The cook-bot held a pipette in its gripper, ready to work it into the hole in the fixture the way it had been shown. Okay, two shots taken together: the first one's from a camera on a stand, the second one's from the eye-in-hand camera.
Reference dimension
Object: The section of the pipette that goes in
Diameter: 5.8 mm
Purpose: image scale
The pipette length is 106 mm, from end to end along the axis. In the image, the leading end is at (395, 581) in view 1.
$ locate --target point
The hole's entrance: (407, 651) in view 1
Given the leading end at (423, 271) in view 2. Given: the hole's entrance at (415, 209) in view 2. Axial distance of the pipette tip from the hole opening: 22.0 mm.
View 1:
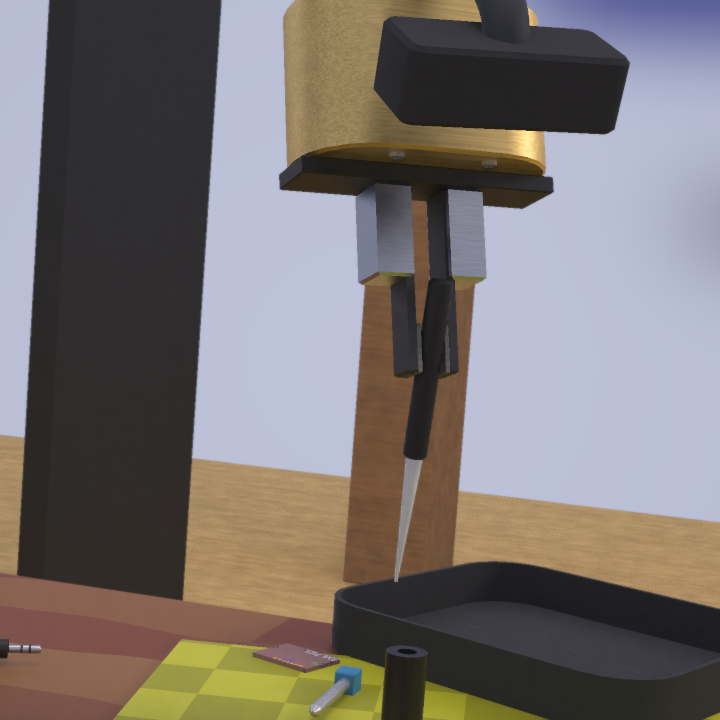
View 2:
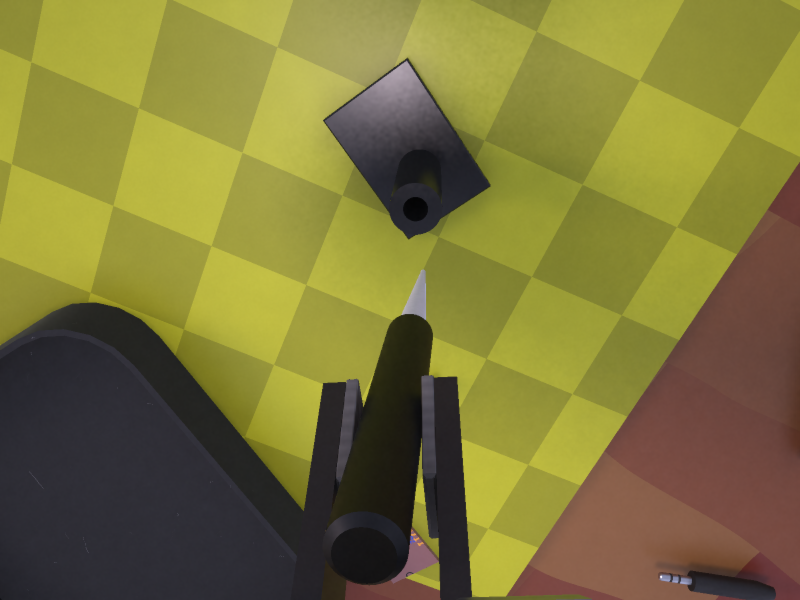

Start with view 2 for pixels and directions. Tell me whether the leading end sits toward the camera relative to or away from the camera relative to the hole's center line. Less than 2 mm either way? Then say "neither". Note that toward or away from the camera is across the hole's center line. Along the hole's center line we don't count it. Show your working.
View 2: leading end at (423, 271), hole at (415, 209)
View 1: leading end at (395, 581), hole at (407, 651)
Let g be the gap along the axis, d the offset away from view 2's camera, and s the offset to the right in view 2
s ≈ 3.1 mm
In view 2 it looks 14.8 mm out along the axis: 0.27 g + 0.96 d - 0.03 s = 14.8
In view 1 it looks 23.3 mm out along the axis: 0.96 g + 0.26 d - 0.08 s = 23.3
Solving: g = 22.0 mm, d = 9.3 mm
=> away
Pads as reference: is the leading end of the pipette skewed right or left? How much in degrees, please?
right, 2 degrees
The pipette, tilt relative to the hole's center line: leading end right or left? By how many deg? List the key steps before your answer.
Leading end at (423, 271)
50 mm back along its center line: (407, 345)
If it were straight, that would be at (418, 373)
The difference has a component of 12.4 px left
At about 5.76 px/mm, that's 12.4 / 5.76 = 2.2 mm
Its rear end leans asin(2.2 / 50) = 3° that way, so its leading end points right
=> right, 3 degrees
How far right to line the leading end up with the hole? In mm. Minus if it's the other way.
-3.1
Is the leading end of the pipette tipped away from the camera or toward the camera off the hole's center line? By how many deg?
away, 6 degrees
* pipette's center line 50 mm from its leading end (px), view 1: (416, 441)
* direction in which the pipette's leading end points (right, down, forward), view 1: [-0.14, 0.98, 0.17]
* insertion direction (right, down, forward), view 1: [-0.07, 0.99, 0.08]
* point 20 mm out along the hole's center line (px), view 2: (413, 231)
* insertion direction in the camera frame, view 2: [0.05, -0.39, 0.92]
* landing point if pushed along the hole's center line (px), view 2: (424, 243)
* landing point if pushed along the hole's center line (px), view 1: (390, 643)
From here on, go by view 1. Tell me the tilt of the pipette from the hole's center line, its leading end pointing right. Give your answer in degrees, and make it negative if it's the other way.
-4
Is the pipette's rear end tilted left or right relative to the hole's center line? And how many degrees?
right, 4 degrees
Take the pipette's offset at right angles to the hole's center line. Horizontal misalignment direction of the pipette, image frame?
left
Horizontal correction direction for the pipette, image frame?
right
